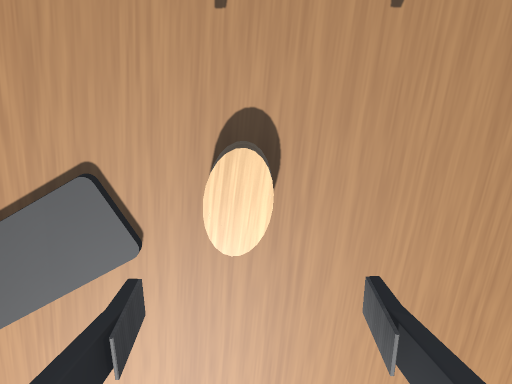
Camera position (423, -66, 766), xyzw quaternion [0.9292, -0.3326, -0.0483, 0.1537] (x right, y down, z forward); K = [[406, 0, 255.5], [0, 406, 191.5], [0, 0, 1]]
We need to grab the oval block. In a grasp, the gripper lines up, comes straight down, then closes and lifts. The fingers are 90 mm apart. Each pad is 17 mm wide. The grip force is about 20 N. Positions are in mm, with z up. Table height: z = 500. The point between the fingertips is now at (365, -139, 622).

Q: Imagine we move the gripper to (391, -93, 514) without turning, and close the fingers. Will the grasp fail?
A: Yes.

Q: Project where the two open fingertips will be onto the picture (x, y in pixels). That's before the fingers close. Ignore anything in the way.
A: (166, 126) and (311, 125)

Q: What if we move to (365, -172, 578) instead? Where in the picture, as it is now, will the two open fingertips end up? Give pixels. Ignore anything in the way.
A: (208, 291) and (376, 289)

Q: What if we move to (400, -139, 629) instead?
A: (207, 255) and (447, 253)

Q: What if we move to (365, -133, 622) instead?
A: (134, 287) and (355, 284)

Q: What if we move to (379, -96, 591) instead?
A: (117, 177) and (318, 176)

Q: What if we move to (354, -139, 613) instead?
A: (130, 299) and (337, 296)

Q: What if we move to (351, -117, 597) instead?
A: (103, 252) and (299, 250)
